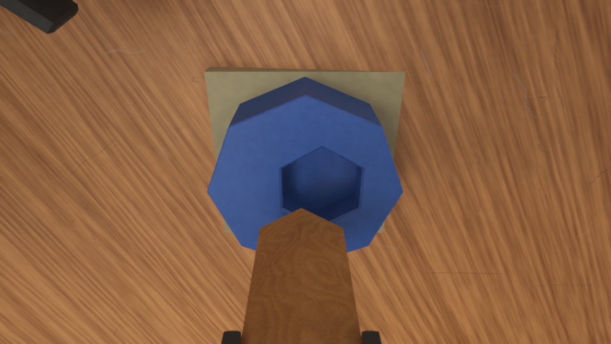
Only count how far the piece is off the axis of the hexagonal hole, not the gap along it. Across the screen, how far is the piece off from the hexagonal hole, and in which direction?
9 mm to the left

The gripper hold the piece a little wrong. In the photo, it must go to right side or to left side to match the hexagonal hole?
Right side

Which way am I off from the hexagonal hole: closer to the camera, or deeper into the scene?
Deeper into the scene.

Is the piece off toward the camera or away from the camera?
away from the camera

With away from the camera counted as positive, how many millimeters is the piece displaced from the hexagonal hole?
13 mm
